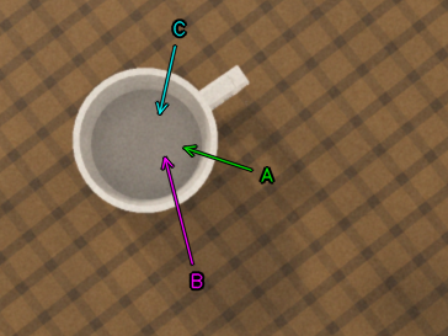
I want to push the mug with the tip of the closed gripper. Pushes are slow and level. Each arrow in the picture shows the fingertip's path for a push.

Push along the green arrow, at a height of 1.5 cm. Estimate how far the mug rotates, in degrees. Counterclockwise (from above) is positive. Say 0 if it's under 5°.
0
